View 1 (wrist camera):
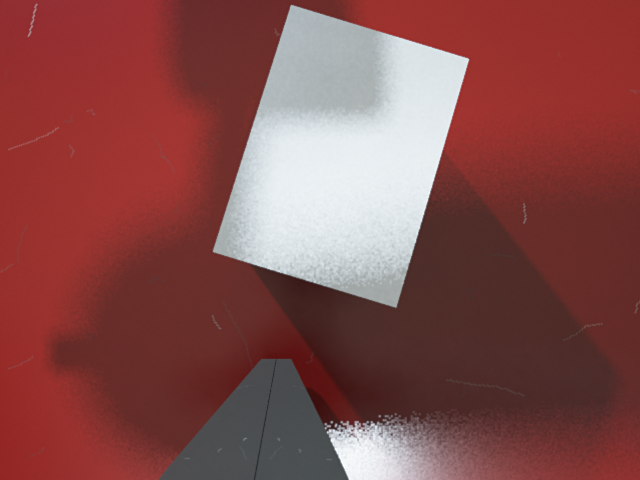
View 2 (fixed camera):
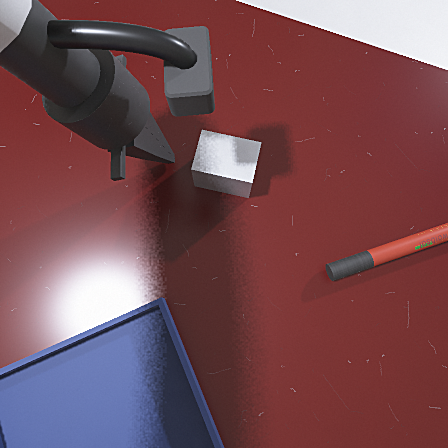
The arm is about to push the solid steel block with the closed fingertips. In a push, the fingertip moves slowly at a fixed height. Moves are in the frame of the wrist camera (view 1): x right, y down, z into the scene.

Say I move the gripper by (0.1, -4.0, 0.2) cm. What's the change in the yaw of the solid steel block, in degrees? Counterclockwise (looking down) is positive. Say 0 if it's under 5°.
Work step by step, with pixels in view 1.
The push goes from (276, 367) to (281, 227).
In view 1, it goes mostly up.
The center of mass is at (337, 173). Projected to the push's height, it's at (334, 185).
The push's line passes left of the center of mass.
Pushing up, left of the center of mass, turns it clockwise.
Answer: -12
